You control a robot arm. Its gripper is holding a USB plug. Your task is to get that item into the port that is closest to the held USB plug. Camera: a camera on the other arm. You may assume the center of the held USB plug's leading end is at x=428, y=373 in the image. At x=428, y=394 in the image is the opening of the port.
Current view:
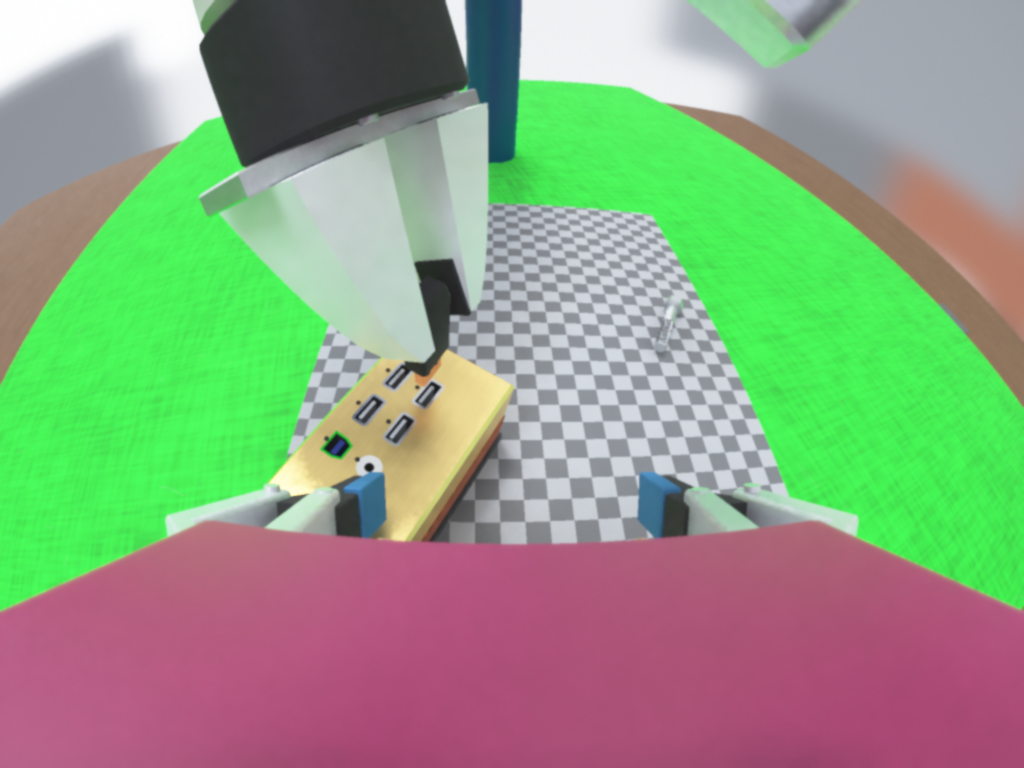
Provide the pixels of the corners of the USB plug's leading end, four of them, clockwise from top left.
x=431, y=360, x=441, y=365, x=424, y=387, x=414, y=382
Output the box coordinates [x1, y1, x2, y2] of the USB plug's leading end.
[414, 360, 441, 387]
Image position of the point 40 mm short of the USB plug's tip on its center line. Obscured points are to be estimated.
x=424, y=306
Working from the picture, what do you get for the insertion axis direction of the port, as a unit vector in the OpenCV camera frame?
[-0.21, 0.59, 0.78]
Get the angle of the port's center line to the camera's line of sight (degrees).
35 degrees
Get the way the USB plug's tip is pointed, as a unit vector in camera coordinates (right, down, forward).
[-0.13, 0.51, 0.85]
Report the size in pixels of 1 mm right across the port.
2.5
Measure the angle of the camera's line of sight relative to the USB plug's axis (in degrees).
32 degrees
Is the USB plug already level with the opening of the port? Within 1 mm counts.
no
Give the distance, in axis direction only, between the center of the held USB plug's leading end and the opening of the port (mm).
11.3 mm
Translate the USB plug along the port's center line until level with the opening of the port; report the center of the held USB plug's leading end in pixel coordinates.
x=426, y=390
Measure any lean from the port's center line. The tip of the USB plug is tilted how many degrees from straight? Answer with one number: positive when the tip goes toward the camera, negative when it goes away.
-6°
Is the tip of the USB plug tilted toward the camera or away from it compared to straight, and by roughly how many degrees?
Away from the camera, 6°
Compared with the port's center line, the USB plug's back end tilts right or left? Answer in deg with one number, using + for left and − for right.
5
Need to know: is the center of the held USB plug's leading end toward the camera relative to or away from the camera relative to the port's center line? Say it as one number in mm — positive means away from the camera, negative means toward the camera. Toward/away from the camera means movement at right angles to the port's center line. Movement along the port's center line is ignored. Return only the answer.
1.6
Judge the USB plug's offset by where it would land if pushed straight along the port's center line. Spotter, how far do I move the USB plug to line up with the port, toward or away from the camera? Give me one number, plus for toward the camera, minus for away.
+1.6 mm
